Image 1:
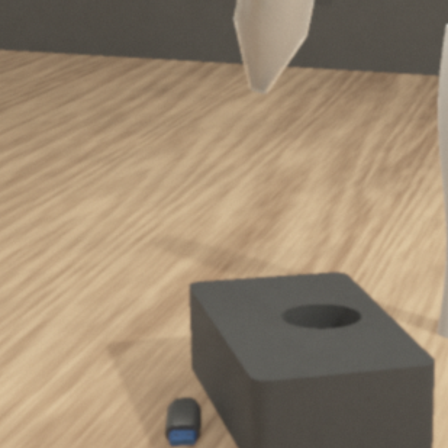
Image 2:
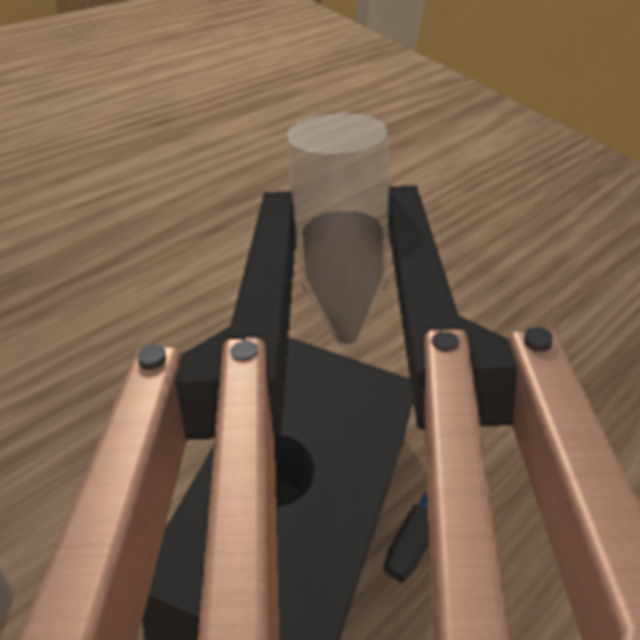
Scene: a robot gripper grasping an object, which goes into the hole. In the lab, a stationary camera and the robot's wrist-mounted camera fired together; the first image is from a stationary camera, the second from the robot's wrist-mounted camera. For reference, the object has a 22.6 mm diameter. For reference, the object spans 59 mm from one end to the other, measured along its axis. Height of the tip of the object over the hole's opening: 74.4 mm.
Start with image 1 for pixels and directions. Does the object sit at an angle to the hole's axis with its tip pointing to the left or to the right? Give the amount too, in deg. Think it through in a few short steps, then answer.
Tip at (258, 90)
20 mm back along its center line: (270, 28)
If it were straight, that would be at (257, 26)
The difference has a component of 12.9 px to the right
At about 3.27 px/mm, that's 12.9 / 3.27 = 3.9 mm
Its rear end leans asin(3.9 / 20) = 11° that way, so its tip points to the left
Final answer: 11° left
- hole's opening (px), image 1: (321, 316)
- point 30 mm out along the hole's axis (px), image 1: (321, 228)
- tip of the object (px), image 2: (348, 340)
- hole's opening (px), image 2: (274, 468)
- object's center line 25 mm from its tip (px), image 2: (343, 258)
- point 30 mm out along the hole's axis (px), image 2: (279, 409)
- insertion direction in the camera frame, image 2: [-0.10, 0.83, 0.54]
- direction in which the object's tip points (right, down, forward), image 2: [0.05, 0.90, 0.43]
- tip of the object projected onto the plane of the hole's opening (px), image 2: (322, 505)
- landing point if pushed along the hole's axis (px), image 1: (261, 315)
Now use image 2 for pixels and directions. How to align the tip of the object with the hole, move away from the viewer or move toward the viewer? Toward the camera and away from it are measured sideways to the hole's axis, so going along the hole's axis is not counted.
away
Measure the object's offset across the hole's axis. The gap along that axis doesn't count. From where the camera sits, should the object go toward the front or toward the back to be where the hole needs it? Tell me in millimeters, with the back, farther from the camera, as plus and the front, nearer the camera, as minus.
+10.7 mm
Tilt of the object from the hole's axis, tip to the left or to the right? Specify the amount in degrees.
9° right
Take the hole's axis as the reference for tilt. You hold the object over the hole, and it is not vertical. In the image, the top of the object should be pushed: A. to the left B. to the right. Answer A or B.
B
